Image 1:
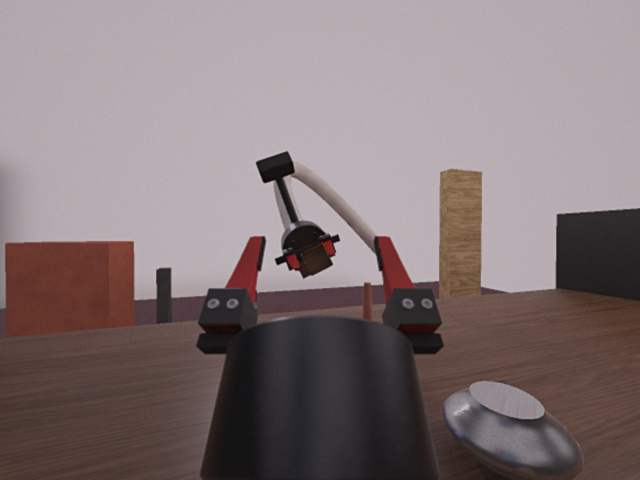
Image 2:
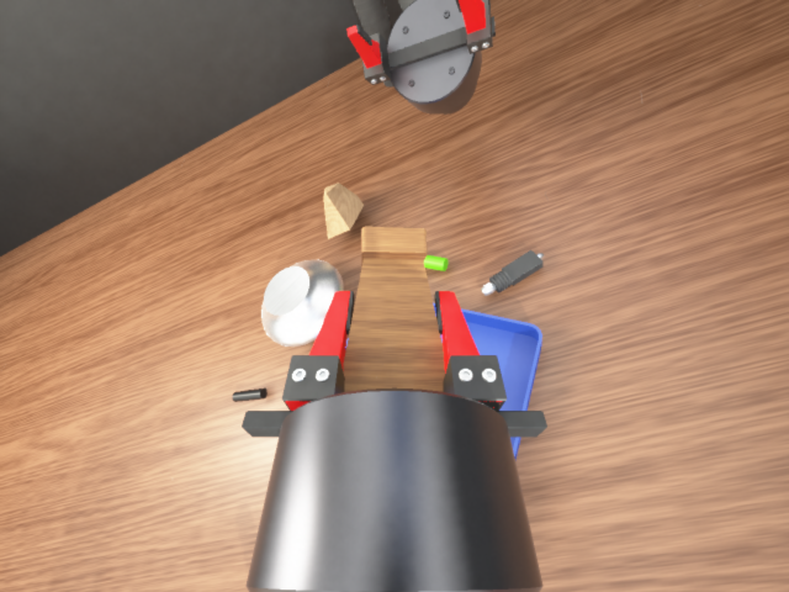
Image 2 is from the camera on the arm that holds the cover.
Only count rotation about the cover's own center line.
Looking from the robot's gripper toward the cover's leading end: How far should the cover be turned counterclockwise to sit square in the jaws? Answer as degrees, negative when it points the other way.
5.1
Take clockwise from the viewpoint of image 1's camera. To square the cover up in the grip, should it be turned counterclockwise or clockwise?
Clockwise
